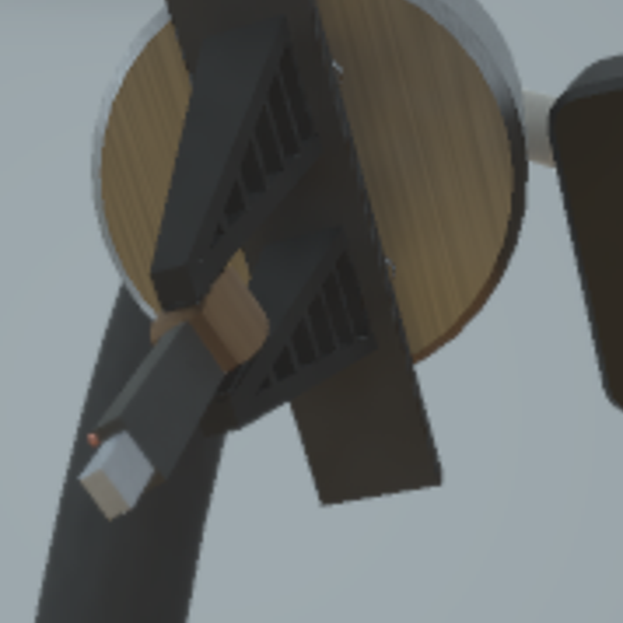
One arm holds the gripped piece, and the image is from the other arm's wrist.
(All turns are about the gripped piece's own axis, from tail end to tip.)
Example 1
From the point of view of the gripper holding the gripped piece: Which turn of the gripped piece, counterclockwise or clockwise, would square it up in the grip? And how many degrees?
counterclockwise, 17°
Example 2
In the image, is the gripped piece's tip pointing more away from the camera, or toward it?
toward
